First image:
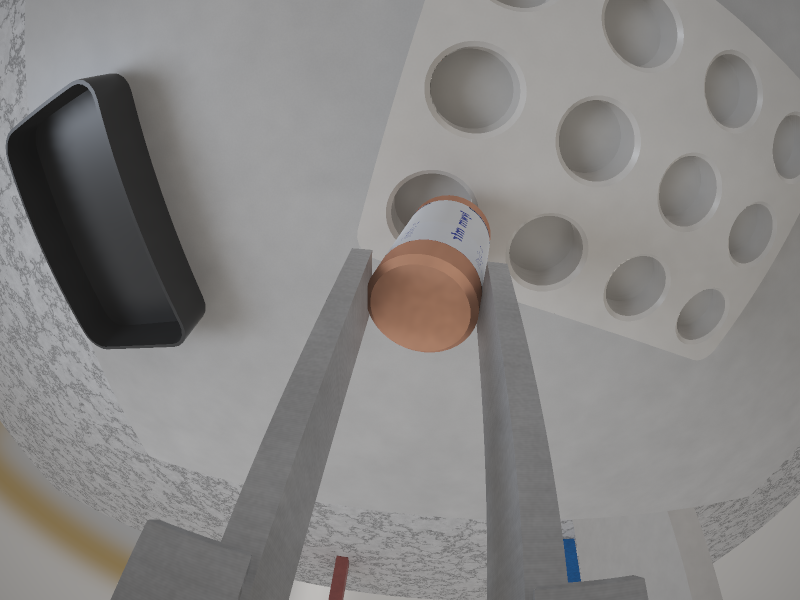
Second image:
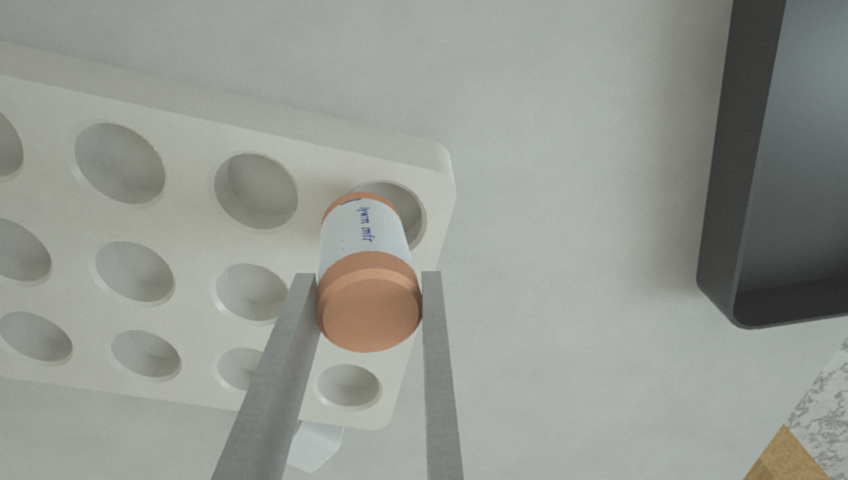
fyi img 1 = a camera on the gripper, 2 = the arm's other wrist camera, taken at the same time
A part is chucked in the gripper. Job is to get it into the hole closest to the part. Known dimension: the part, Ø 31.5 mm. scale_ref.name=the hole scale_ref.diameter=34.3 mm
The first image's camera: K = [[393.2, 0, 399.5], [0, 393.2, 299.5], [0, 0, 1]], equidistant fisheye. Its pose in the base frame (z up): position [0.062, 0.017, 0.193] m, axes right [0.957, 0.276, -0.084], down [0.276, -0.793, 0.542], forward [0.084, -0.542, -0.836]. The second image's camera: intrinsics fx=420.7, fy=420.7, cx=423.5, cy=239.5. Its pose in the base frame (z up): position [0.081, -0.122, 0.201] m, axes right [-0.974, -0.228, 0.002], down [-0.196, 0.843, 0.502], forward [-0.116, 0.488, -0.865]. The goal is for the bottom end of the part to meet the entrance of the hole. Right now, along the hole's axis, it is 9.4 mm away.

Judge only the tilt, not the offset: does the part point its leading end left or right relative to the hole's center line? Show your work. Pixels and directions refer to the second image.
Leading end at x=361, y=225
50 mm back along its center line: x=370, y=302
If it were straight, that would be at x=340, y=303
The difference has a component of 28.7 px right
At about 3.34 px/mm, that's 28.7 / 3.34 = 8.6 mm
Its rear end leans asin(8.6 / 50) = 10° that way, so its leading end points left
=> Left

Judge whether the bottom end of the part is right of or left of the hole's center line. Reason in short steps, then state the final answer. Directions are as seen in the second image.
Leading end at x=361, y=225, hole at x=382, y=221
Gap along the axis ≈ 9.4 mm
Pushed straight in, it lands at x=364, y=215
Its miss has a component of 19.2 px left
Scale that way ≈ 2.37 px/mm
Offset = 19.2 / 2.37 = 8.1 mm
=> Left

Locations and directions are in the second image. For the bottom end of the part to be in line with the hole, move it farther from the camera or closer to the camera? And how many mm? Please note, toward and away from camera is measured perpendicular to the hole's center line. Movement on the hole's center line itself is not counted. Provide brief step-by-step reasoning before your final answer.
The second image: leading end at x=361, y=225, hole at x=382, y=221
The first image: leading end at x=450, y=232, hole at x=432, y=215
Let g be the gap along the axis, d the offset away from the second image's camera, and s the offset to the right in the second image
s ≈ -8.1 mm
In the second image it looks 3.2 mm out along the axis: 0.47 g + 0.88 d + 0.04 s = 3.2
In the first image it looks 6.5 mm out along the axis: 0.35 g - 0.89 d - 0.29 s = 6.5
Solving: g = 9.3 mm, d = -1.0 mm
=> Farther, 1.0 mm

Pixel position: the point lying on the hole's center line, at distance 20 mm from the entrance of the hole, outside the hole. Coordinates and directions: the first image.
x=431, y=234

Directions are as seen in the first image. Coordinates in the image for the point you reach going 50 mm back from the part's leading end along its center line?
x=424, y=297

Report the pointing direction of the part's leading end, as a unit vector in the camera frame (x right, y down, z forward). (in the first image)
[0.26, -0.51, 0.82]

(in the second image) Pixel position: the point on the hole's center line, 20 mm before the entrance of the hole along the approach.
x=378, y=245

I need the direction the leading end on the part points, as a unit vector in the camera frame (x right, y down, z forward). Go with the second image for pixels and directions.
[-0.18, -0.50, 0.85]

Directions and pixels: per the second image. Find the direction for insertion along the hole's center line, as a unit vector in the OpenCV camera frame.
[0.00, -0.50, 0.87]

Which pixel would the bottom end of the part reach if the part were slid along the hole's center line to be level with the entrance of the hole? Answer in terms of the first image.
x=450, y=223

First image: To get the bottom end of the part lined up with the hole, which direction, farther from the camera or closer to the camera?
Closer

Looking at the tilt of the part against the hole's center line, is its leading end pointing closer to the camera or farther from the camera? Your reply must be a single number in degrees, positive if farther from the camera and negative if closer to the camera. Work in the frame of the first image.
2

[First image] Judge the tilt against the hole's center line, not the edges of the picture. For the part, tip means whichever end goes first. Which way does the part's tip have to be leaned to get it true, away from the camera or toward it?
Toward
